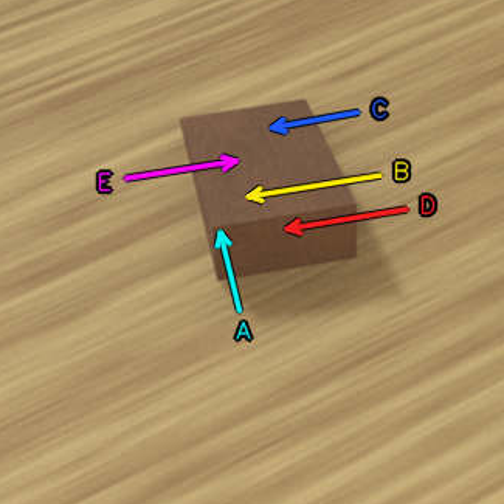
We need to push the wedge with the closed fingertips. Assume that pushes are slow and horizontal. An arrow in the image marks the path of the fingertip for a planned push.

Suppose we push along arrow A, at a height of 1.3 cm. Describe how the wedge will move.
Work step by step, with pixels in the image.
The push goes from [239, 310] to [220, 232].
In the image, it goes mostly up.
The center of mass is at [269, 190]. Projected to the push's height, it's at [268, 184].
The push's line passes left of the center of mass.
Pushing up, left of the center of mass, turns it clockwise.
Answer: It slides, and turns clockwise by about 10° (seen from above).
